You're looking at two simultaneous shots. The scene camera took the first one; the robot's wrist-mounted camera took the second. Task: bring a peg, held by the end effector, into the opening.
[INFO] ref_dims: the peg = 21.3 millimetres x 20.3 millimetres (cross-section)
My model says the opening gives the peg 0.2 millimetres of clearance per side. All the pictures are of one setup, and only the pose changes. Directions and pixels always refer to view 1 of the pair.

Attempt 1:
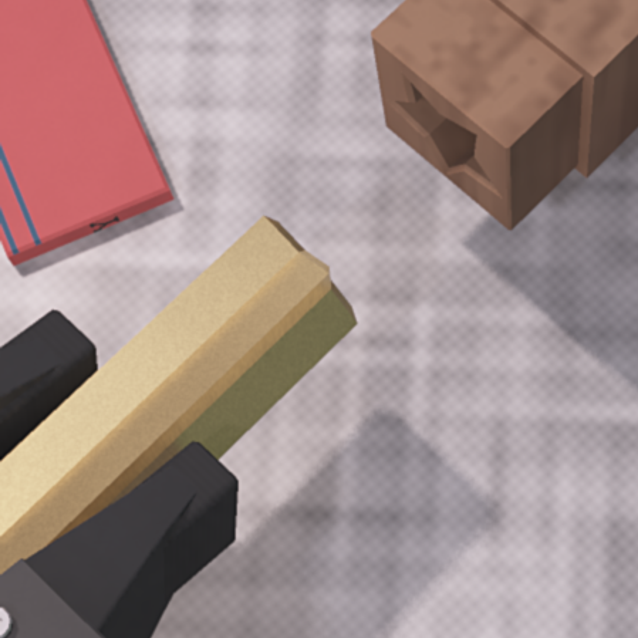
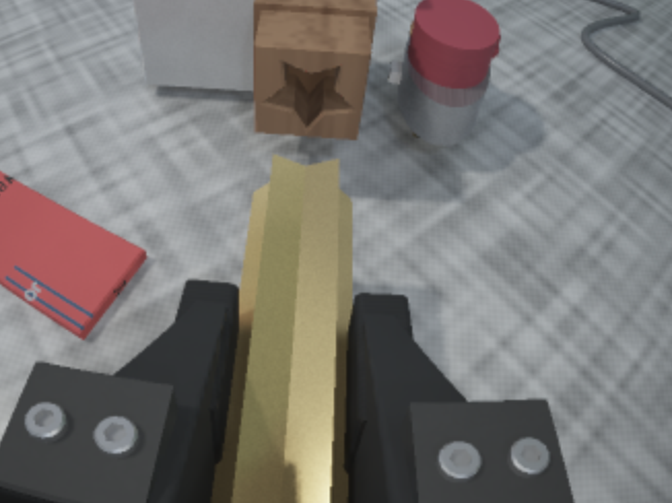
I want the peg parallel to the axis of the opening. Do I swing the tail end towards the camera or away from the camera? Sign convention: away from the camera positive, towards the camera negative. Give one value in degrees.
0
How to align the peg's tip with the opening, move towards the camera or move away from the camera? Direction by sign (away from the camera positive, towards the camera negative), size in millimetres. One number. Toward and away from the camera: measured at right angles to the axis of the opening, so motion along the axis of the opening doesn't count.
0
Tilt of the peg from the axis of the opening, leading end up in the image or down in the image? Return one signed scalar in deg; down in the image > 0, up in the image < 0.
0
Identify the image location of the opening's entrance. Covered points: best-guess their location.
[442, 136]
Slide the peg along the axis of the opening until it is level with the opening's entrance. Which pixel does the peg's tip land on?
[442, 136]
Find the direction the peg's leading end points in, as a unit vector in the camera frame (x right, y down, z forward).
[0.68, -0.69, 0.24]

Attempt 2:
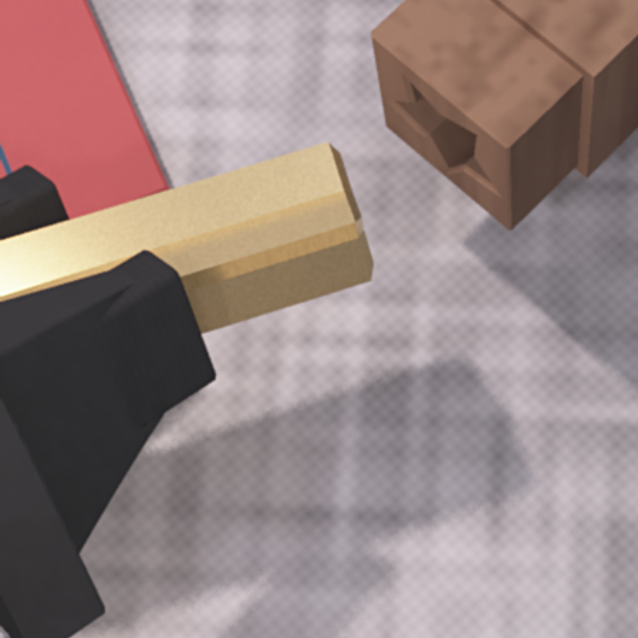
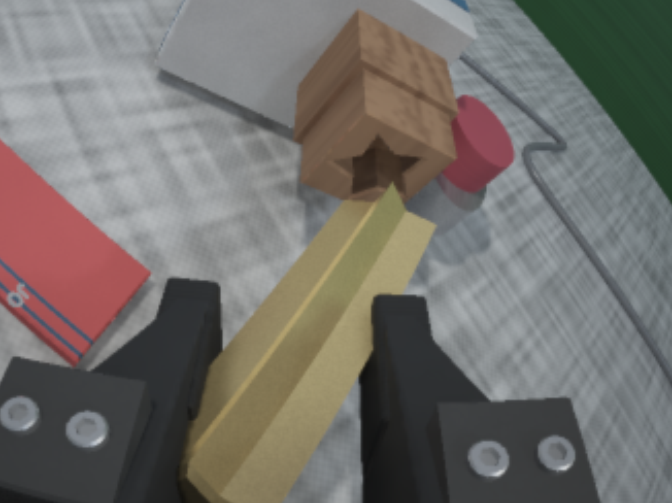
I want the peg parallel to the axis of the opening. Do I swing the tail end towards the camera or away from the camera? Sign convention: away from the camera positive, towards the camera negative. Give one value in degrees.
-11
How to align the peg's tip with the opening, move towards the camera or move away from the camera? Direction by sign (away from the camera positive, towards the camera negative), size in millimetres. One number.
3
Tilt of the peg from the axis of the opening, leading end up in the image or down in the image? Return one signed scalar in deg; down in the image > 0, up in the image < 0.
26
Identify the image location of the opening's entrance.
[442, 136]
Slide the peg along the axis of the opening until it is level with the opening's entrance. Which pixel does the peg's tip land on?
[440, 124]
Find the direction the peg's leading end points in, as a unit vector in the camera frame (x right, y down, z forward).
[0.95, -0.30, 0.10]

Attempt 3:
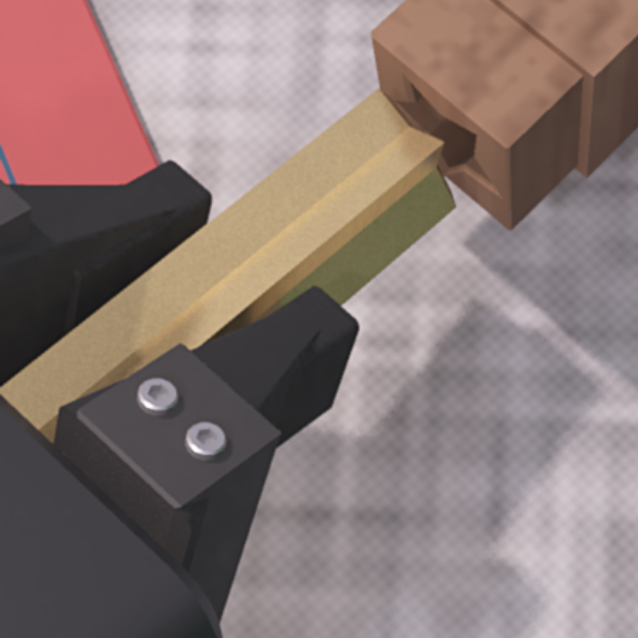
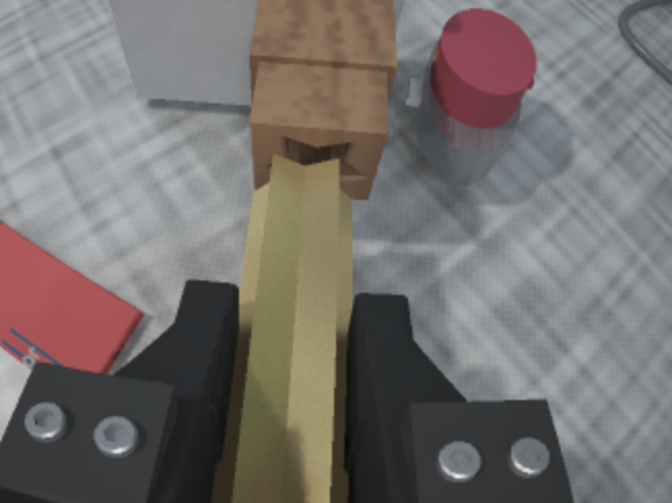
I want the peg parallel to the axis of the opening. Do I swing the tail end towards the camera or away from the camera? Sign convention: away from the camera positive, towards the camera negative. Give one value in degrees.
11
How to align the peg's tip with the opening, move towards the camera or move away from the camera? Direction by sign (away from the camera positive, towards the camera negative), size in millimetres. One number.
-1
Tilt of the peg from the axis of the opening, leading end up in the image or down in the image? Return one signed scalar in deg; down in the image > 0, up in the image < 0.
4
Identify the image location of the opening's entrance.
[442, 136]
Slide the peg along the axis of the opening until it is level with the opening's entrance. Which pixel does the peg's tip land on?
[432, 127]
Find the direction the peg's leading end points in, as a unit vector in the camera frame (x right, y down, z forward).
[0.66, -0.62, 0.42]
